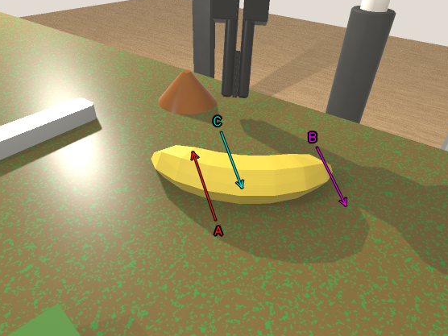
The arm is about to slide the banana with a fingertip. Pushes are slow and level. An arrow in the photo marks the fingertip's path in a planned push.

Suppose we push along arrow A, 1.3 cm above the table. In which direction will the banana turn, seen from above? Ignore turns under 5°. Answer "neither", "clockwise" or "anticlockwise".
clockwise
